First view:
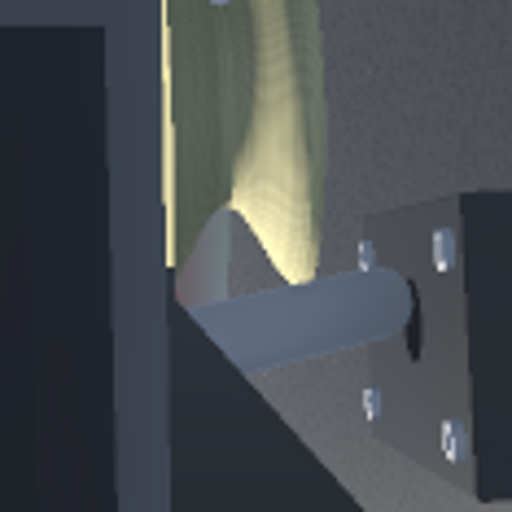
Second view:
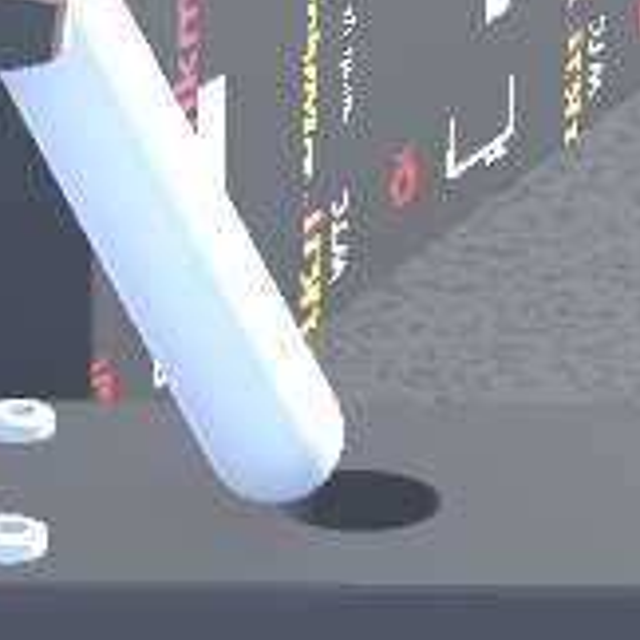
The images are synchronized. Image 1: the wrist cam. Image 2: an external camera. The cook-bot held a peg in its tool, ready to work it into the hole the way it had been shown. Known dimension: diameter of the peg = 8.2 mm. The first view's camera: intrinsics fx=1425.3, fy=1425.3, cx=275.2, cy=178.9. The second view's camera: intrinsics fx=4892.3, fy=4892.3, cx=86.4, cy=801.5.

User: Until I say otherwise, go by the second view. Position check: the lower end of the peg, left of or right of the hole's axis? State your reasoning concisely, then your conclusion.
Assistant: Tip at (305, 491), hole at (356, 500)
Gap along the axis ≈ 1.6 mm
Pushed straight in, it lands at (304, 517)
Its miss has a component of 51.9 px left
Scale that way ≈ 17.01 px/mm
Offset = 51.9 / 17.01 = 3.1 mm
Answer: left

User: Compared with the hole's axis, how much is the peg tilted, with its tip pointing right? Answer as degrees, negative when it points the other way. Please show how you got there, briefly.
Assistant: Tip at (305, 491)
20 mm back along its center line: (144, 191)
If it were straight, that would be at (311, 162)
The difference has a component of 167.8 px left
At about 17.51 px/mm, that's 167.8 / 17.51 = 9.6 mm
Its back end leans asin(9.6 / 20) = 29° that way, so its tip points right
Answer: +29

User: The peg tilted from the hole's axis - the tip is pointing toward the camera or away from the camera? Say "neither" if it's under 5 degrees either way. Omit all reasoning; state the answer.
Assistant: toward

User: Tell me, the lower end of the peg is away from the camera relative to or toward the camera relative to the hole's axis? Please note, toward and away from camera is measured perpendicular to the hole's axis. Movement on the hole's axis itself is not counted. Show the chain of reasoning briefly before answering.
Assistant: The second view: tip at (305, 491), hole at (356, 500)
The first view: tip at (402, 296), hole at (412, 320)
Let g be the gap along the axis, d the offset away from the second view's camera, and s the offset to the right in the second view
s ≈ -3.0 mm
In the second view it looks 0.4 mm out along the axis: 0.93 g + 0.36 d = 0.4
In the first view it looks -2.7 mm across the axis (down is positive): 1.0 d - 0.08 s = -2.7
Solving: g = 1.6 mm, d = -2.9 mm
Answer: toward

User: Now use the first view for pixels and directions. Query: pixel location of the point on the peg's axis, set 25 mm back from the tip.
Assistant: (222, 340)

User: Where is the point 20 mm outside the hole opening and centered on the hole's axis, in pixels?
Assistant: (241, 329)

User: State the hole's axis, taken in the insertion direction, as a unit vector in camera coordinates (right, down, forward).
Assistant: [0.99, -0.04, 0.12]

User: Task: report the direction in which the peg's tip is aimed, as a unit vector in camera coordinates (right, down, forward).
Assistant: [0.80, -0.13, 0.58]

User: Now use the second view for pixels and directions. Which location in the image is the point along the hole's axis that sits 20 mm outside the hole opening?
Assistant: (364, 175)

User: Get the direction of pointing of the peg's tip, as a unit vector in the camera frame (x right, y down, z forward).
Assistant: [0.47, 0.85, 0.24]

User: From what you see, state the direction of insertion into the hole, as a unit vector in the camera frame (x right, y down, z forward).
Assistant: [0.00, 0.91, 0.42]

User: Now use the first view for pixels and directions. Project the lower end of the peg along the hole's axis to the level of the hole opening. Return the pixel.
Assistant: (416, 295)

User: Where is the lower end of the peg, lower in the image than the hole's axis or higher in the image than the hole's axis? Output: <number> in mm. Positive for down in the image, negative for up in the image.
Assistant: -2.8

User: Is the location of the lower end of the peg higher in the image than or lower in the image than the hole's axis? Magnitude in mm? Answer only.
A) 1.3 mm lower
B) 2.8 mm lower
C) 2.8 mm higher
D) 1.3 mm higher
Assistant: C
